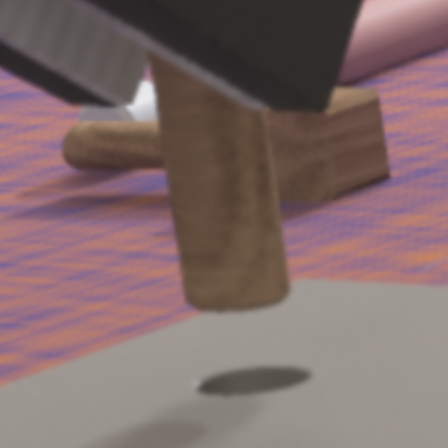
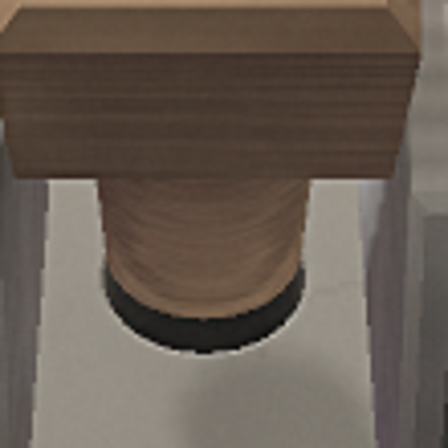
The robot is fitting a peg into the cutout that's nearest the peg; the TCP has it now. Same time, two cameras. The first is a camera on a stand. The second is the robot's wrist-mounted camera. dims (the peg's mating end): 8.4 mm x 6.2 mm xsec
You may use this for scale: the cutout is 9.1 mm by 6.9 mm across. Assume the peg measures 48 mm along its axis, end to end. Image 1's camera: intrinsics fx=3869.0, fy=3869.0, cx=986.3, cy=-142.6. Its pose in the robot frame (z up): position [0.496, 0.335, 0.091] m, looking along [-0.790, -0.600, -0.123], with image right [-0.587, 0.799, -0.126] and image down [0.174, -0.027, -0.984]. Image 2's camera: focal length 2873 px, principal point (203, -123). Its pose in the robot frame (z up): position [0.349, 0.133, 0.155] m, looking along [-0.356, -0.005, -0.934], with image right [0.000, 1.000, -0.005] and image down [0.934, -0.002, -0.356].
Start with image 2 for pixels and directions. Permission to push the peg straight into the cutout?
Yes. It's lined up and straight, so guide it straight in.
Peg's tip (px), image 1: (239, 302)
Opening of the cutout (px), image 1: (252, 380)
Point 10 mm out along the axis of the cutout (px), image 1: (230, 240)
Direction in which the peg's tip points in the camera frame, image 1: [0.12, 0.98, 0.12]
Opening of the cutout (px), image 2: (204, 276)
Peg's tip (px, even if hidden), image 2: (203, 249)
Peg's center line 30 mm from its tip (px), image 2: (203, 35)
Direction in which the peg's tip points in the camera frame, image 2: [0.00, 0.36, 0.93]
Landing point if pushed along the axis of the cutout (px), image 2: (204, 279)
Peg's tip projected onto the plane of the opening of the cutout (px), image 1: (251, 381)

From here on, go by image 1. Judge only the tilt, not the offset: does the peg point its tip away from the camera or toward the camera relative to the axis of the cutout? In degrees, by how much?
0°
